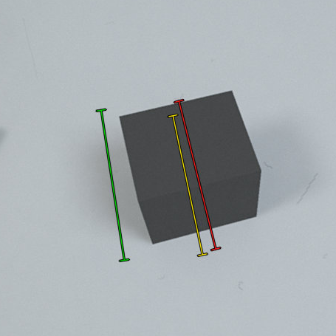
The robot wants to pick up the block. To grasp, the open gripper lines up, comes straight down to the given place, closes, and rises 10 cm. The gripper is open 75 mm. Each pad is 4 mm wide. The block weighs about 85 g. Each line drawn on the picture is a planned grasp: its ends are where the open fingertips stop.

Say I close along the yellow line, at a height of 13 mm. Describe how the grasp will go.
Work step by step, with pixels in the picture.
Open fingertips: (172, 115) and (202, 254)
Way in: clear.
The fingers overlap it by 32 mm from their tips.
Width at the pads: 41 mm
Once gripped, the pads press on it head-on.
Weight: about 85 g
Center of mass: (191, 169), 3 mm horizontally from the middle of where it's gripped
The pads can hold that.
Answer: It's held firmly, and lifts cleanly.
